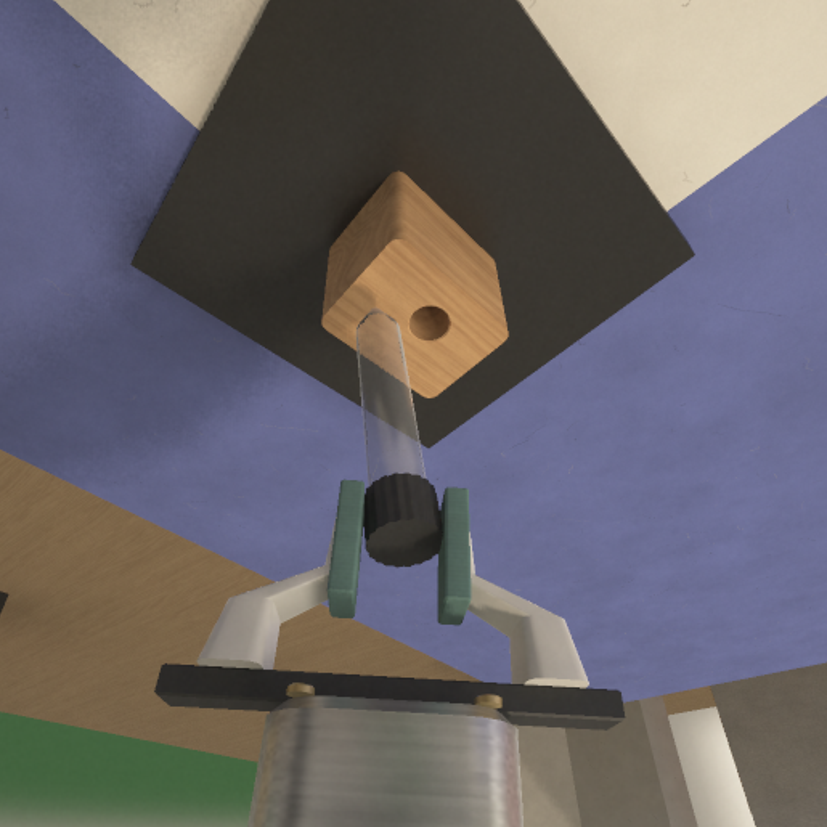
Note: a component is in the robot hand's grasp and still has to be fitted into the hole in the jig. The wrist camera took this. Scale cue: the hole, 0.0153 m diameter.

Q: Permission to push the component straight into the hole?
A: No. Swing the component's back end 5° left and 5° away from the camera, pivoting on its leading end. Move the component 19.2 mm right and 15.0 mm away from the camera. Then slide it straight in.

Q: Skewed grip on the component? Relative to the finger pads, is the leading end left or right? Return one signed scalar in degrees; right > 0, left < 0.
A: -8

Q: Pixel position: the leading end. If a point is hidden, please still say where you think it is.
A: (375, 312)

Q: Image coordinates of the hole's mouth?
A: (429, 324)

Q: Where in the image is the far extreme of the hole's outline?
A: (428, 341)

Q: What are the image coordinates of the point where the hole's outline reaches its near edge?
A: (429, 306)

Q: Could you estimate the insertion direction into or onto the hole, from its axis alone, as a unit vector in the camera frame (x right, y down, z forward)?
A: [-0.02, -0.83, 0.56]

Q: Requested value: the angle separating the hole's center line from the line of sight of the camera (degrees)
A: 36

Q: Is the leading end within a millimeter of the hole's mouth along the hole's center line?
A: No

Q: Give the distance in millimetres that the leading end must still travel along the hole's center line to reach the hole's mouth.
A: 13.2 mm

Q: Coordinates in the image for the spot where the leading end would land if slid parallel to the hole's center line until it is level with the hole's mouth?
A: (375, 289)

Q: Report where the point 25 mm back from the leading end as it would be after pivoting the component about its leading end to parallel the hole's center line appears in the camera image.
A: (374, 361)

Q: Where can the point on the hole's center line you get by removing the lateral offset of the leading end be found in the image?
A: (430, 347)

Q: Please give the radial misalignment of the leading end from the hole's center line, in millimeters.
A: 24.3

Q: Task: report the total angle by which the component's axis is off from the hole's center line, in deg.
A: 7
